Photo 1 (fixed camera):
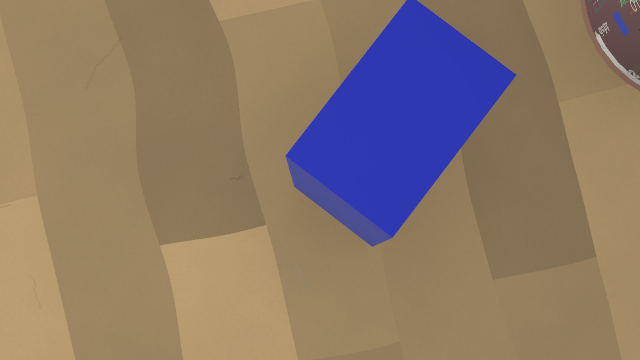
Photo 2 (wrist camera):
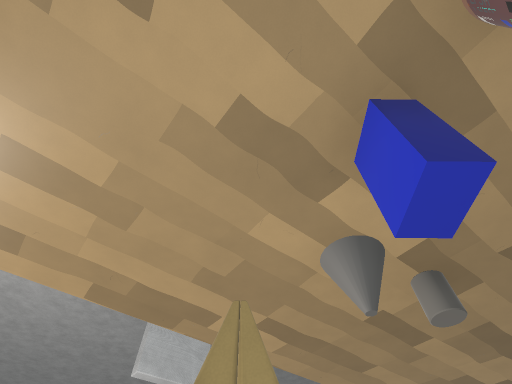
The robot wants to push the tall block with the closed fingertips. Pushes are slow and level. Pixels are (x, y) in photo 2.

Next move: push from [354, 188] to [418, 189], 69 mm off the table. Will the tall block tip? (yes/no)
yes
